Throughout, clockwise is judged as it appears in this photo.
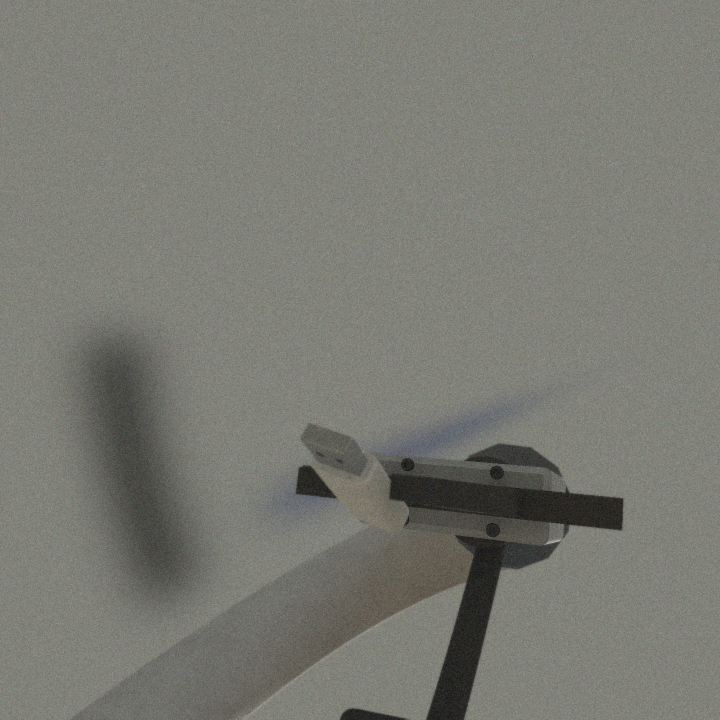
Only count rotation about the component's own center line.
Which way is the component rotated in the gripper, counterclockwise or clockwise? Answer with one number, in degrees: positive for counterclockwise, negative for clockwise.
-13

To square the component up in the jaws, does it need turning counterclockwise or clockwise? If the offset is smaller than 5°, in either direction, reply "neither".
Counterclockwise
